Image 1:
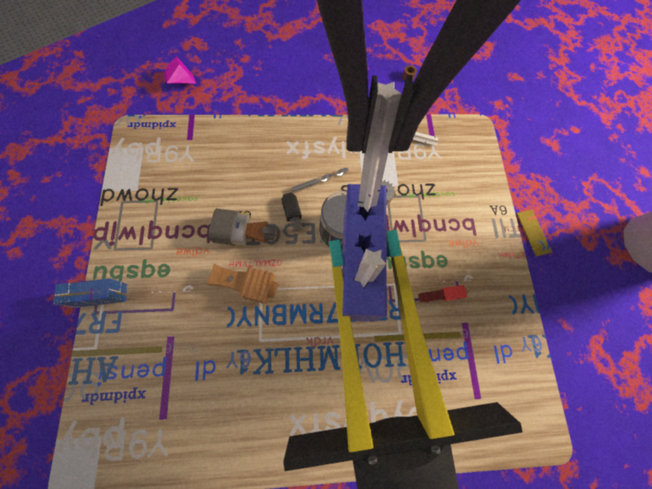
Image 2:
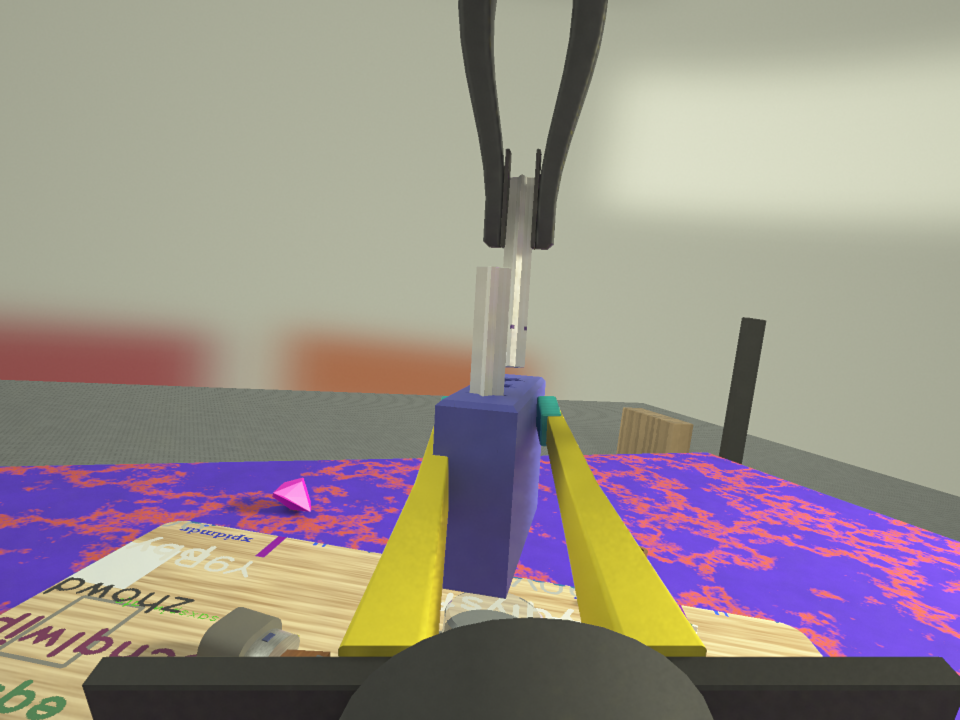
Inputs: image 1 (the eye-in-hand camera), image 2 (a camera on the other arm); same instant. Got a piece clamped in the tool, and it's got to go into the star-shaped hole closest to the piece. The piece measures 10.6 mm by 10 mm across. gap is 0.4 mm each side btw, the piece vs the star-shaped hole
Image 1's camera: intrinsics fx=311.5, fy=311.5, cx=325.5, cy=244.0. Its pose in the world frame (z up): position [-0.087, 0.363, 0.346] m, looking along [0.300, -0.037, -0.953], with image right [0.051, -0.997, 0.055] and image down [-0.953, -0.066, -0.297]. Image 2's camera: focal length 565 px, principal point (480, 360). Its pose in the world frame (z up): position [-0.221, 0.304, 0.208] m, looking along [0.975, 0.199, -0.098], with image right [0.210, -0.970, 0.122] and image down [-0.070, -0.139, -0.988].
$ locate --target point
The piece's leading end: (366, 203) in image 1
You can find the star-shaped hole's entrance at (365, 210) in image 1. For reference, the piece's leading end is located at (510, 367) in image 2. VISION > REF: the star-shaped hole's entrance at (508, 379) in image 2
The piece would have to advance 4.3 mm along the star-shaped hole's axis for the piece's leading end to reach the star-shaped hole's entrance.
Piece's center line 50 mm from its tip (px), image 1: (378, 137)
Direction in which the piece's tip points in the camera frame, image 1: [0.02, 0.44, 0.90]
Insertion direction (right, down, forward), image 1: [0.01, 0.29, 0.96]
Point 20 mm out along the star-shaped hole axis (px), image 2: (511, 325)
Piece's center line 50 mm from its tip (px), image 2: (519, 237)
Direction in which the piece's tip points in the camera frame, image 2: [-0.07, 1.00, -0.06]
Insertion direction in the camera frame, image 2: [-0.06, 0.99, 0.09]
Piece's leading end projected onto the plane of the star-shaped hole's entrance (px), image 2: (510, 378)
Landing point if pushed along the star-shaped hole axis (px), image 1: (366, 206)
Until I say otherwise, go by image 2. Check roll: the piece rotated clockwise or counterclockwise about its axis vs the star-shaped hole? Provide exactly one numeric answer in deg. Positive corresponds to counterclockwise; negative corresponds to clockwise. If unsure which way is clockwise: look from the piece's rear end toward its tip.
3
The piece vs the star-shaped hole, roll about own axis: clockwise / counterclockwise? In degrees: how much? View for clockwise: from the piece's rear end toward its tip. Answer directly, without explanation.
Counterclockwise, 3°
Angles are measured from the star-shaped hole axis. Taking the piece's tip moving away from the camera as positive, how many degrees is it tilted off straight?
-9°
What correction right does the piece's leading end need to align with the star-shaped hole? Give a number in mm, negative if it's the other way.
-0.8
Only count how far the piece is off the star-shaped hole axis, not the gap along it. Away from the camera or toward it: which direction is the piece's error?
Away from the camera.
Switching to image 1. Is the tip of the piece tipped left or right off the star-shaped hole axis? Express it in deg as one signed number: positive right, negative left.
3
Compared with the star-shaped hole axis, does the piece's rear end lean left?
Yes
